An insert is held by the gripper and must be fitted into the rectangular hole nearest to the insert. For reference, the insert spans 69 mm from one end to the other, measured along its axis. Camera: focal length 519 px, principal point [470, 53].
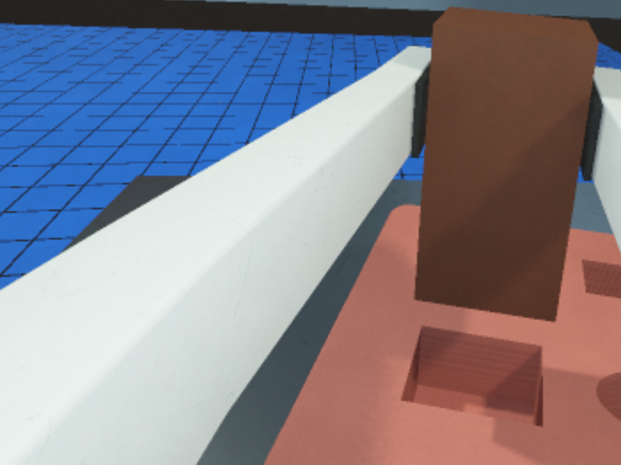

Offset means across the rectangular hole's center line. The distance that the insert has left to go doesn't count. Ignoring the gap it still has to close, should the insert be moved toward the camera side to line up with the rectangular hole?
No
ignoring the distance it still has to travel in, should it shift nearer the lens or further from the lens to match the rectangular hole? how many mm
further from the lens, 1 mm
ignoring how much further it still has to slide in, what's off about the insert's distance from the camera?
it's too close
